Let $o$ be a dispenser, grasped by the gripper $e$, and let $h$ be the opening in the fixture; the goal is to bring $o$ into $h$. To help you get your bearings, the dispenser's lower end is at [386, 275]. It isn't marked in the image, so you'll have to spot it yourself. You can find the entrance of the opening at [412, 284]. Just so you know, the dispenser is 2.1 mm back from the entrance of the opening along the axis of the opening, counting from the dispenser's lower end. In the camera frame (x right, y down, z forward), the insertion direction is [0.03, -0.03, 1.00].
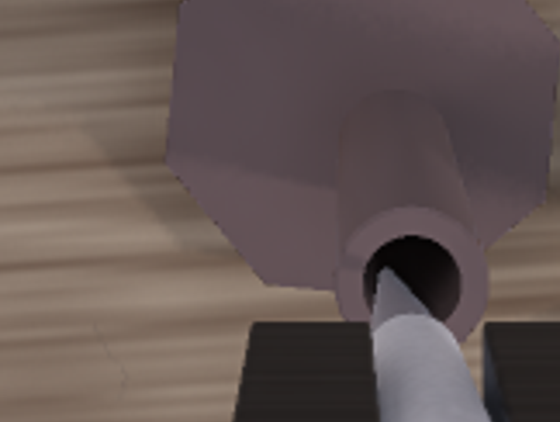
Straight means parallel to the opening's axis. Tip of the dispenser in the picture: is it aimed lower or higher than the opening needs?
lower

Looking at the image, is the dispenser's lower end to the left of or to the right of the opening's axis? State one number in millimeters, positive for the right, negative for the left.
-2.4

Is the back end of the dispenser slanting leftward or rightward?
It slants rightward.

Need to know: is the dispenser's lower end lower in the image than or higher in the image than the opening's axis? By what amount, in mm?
1.3 mm higher

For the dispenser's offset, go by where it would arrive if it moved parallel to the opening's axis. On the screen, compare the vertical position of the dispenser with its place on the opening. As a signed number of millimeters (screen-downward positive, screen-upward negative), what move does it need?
+1.3 mm
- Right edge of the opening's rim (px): [461, 285]
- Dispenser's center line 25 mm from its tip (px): [402, 331]
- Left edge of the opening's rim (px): [362, 284]
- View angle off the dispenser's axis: 10°
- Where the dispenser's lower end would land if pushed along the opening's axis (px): [385, 270]
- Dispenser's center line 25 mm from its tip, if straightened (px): [392, 356]
